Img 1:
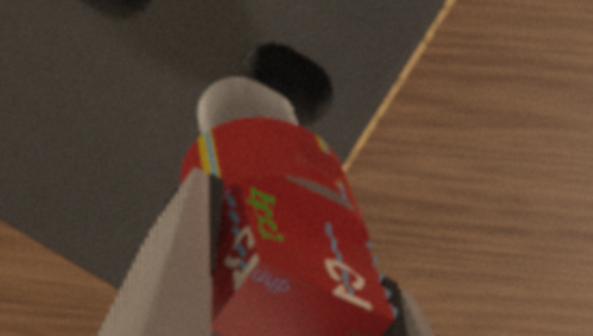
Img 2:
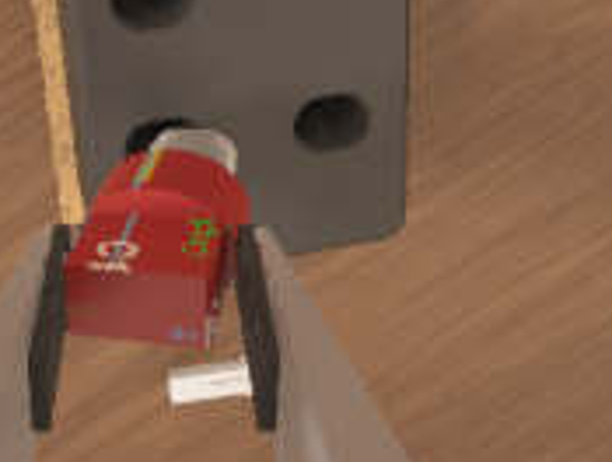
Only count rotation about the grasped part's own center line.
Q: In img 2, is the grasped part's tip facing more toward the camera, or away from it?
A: Away
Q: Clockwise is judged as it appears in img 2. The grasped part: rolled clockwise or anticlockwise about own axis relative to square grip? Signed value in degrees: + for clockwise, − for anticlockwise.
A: -1
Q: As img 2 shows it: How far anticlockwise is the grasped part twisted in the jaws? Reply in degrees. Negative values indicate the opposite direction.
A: 1
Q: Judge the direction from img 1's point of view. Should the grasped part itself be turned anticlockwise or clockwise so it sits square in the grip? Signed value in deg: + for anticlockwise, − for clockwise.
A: -1
